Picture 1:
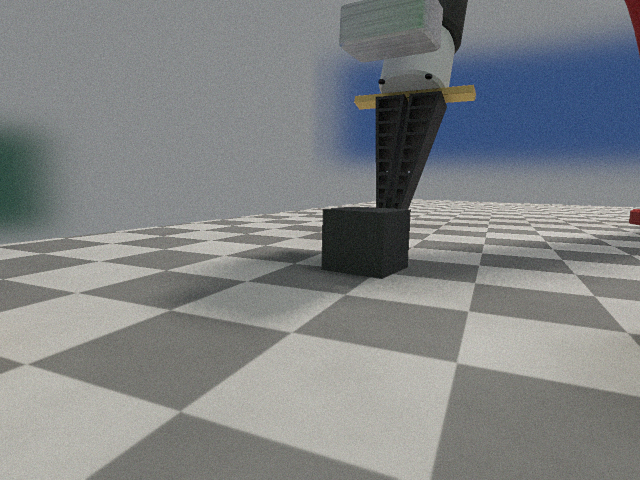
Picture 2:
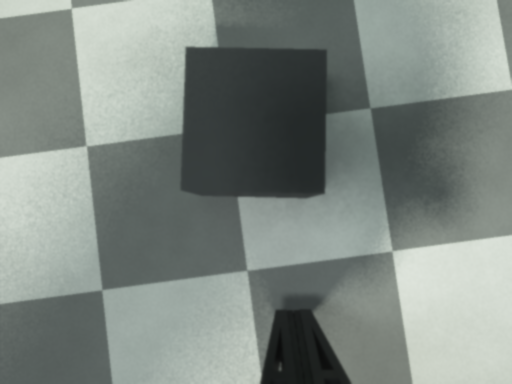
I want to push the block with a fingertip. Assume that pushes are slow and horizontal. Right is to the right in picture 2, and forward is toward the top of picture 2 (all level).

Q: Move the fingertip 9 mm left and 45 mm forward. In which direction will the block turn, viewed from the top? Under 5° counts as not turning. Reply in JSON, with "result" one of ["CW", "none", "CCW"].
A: {"result": "none"}
